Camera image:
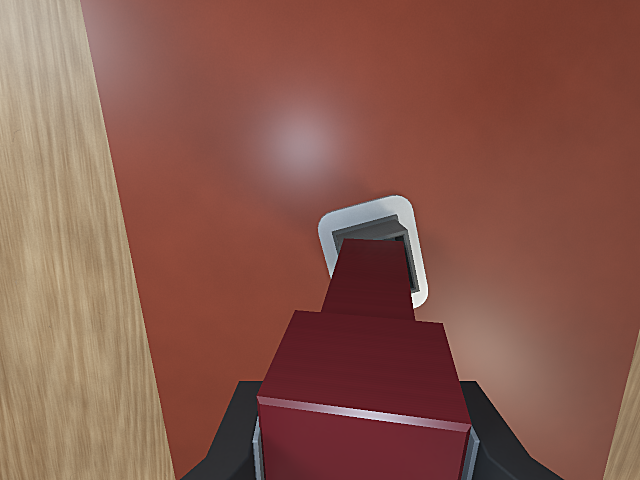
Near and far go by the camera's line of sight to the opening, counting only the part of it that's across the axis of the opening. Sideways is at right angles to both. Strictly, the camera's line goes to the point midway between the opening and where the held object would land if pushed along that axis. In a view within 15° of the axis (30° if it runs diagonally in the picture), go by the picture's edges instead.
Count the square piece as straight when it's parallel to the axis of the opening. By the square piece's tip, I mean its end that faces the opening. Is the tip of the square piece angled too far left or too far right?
Too far right
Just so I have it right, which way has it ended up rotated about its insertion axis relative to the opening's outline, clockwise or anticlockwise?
Clockwise
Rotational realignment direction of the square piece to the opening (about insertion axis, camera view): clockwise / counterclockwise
counterclockwise
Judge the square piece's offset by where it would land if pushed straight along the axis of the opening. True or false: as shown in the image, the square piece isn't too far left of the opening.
False
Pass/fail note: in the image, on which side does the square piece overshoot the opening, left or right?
Left
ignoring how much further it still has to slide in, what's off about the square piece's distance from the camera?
it's too close
